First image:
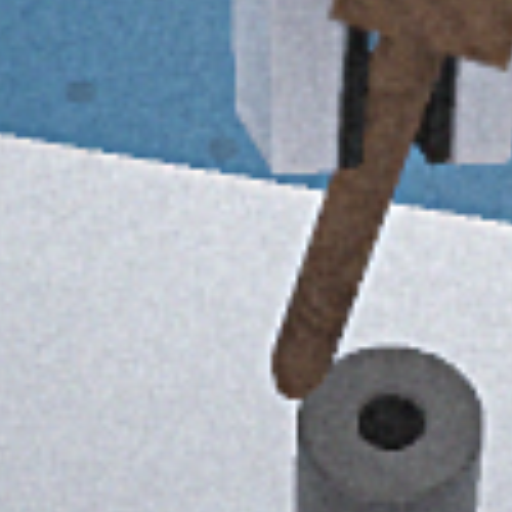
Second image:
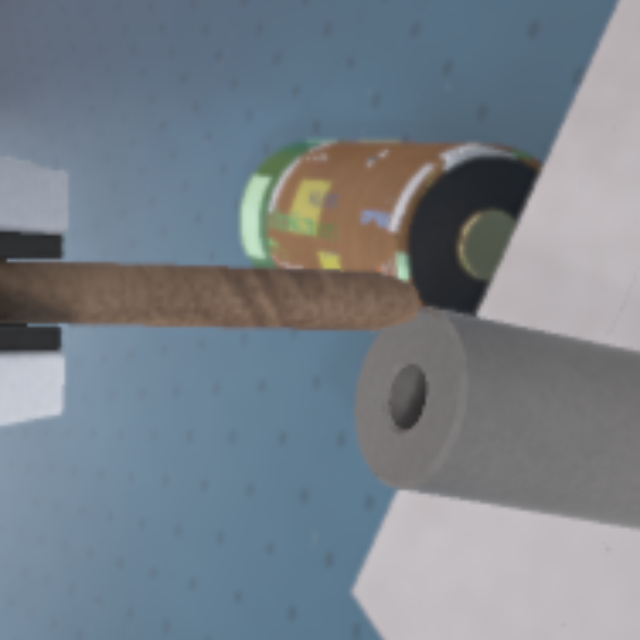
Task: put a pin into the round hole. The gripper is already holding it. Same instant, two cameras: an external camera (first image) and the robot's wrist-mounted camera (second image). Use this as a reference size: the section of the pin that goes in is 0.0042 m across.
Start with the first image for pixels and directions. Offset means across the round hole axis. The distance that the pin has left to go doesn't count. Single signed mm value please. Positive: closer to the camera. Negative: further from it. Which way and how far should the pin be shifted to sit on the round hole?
1.2
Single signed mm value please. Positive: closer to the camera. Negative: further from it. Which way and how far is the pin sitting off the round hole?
-1.2
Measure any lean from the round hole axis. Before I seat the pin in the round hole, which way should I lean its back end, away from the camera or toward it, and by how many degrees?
Away from the camera, by 3 degrees.
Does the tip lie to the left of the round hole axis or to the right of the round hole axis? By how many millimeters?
Left, 6.8 mm
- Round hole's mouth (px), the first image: (391, 419)
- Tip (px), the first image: (293, 382)
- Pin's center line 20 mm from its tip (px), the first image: (349, 222)
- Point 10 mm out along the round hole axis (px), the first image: (395, 336)
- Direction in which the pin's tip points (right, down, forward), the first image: [-0.27, 0.61, 0.74]
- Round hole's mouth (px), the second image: (403, 395)
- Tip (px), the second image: (408, 301)
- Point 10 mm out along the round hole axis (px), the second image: (278, 371)
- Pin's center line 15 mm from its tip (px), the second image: (200, 296)
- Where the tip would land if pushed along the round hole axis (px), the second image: (440, 308)
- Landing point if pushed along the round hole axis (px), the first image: (293, 403)
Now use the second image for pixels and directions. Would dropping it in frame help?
Yes
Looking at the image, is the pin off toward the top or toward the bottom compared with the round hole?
It's off toward the top of the image.
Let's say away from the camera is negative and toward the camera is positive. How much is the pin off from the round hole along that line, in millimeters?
+2.3 mm
